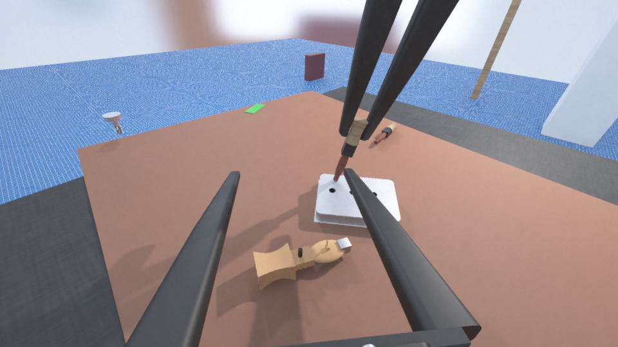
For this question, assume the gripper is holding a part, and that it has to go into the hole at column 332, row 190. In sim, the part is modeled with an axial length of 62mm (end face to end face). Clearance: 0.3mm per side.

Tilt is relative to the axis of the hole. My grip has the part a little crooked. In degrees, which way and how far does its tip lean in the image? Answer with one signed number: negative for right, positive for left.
12°
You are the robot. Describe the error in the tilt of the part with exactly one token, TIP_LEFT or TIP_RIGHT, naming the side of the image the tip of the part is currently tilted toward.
TIP_LEFT
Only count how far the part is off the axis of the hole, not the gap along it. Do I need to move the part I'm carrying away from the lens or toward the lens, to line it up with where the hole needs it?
I need to move it toward the lens.
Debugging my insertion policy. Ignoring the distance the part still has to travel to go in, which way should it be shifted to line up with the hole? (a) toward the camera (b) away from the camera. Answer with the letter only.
a
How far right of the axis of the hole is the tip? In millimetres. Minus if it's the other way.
2
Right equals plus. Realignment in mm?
-2 mm
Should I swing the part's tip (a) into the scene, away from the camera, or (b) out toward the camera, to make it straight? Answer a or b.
a
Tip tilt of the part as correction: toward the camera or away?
As correction, the tip should be tilted 7° away from the camera.
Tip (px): [335, 179]
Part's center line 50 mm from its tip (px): [355, 133]
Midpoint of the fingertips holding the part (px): [352, 136]
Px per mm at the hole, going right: 1.1
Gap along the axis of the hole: 1 mm
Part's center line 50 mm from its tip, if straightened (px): [341, 134]
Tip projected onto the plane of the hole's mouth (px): [335, 180]
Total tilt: 14 degrees
